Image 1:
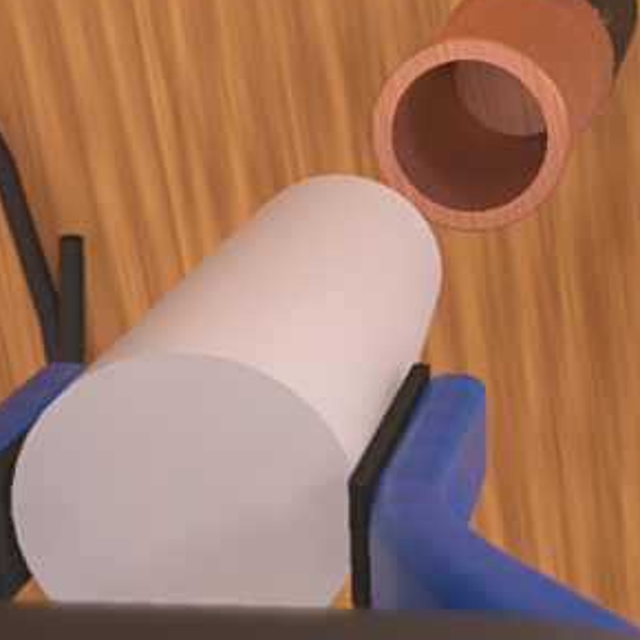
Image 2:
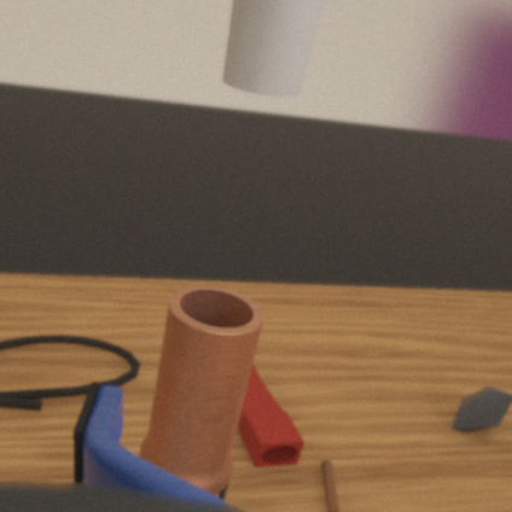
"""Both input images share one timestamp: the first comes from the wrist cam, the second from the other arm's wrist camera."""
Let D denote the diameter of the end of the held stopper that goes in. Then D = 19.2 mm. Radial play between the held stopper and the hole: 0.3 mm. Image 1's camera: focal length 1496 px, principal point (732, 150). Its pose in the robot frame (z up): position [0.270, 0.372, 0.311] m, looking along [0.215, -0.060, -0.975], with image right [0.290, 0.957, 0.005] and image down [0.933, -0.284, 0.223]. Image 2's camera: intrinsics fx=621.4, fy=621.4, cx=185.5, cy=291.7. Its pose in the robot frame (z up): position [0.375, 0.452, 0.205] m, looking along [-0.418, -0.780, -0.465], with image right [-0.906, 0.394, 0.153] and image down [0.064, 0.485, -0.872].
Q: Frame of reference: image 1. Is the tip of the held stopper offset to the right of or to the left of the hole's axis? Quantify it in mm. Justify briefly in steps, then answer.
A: Tip at (342, 269), hole at (469, 136)
Gap along the axis ≈ 56.7 mm
Pushed straight in, it lands at (454, 134)
Its miss has a component of 15.5 px to the left
Scale that way ≈ 7.93 px/mm
Offset = 15.5 / 7.93 = 2.0 mm
So: left, 2.0 mm
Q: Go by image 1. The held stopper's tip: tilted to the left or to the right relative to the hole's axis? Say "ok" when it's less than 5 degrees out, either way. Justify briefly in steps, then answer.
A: Tip at (342, 269)
30 mm back along its center line: (256, 405)
If it were straight, that would be at (234, 398)
The difference has a component of 20.8 px to the right
At about 14.35 px/mm, that's 20.8 / 14.35 = 1.4 mm
Its back end leans asin(1.4 / 30) = 3° that way, so its tip points to the left
So: ok
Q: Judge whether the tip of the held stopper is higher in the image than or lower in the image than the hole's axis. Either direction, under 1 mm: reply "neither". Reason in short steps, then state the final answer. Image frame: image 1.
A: Tip at (342, 269), hole at (469, 136)
Gap along the axis ≈ 56.7 mm
Pushed straight in, it lands at (454, 134)
Its miss has a component of 2.0 px toward the top of the picture
Scale that way ≈ 7.74 px/mm
Offset = 2.0 / 7.74 = 0.3 mm
So: neither
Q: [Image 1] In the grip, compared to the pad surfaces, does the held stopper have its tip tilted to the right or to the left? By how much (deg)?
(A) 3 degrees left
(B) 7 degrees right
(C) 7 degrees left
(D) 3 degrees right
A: A
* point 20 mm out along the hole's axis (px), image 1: (440, 174)
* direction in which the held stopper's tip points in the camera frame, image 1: [-0.05, -0.24, 0.97]
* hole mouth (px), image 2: (216, 307)
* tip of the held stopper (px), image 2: (261, 86)
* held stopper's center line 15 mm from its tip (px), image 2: (275, 14)
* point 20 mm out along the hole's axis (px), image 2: (230, 238)
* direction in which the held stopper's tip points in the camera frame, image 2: [-0.14, 0.85, 0.51]
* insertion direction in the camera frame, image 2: [-0.15, 0.87, 0.46]
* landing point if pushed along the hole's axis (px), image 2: (216, 304)
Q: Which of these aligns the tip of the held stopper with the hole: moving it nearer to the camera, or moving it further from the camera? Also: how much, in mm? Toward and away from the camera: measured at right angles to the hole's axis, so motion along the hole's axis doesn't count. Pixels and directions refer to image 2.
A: nearer, 2.0 mm
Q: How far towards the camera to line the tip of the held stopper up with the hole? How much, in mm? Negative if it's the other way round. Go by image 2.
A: 2.0
